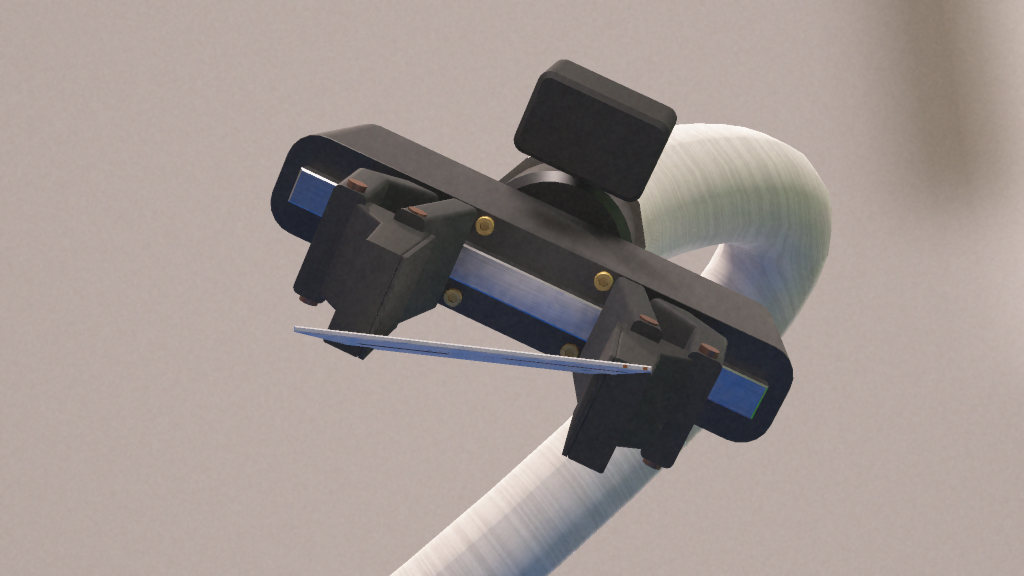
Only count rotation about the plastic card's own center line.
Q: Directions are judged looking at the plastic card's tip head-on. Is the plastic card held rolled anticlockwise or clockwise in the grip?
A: Anticlockwise
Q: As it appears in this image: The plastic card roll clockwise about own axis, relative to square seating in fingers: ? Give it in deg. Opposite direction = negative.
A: -19
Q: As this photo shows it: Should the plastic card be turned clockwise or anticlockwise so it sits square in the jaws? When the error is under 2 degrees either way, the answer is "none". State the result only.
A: Clockwise
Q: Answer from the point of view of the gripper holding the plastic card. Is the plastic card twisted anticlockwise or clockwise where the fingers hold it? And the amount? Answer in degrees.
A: 19 degrees clockwise
